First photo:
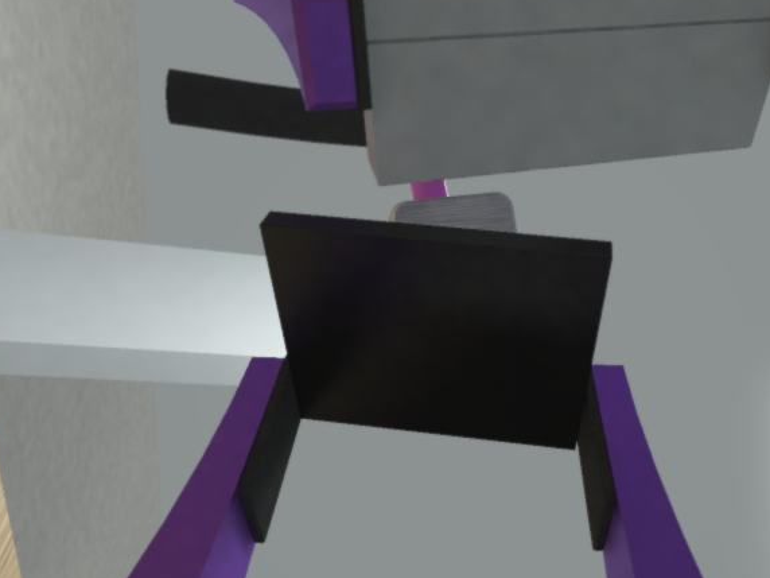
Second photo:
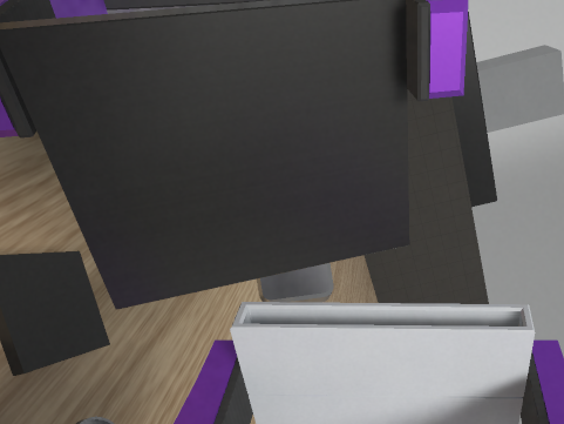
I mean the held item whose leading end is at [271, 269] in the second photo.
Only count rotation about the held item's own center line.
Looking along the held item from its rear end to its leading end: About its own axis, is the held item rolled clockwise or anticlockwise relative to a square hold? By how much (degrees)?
Anticlockwise, 7 deg
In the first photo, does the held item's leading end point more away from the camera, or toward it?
Toward
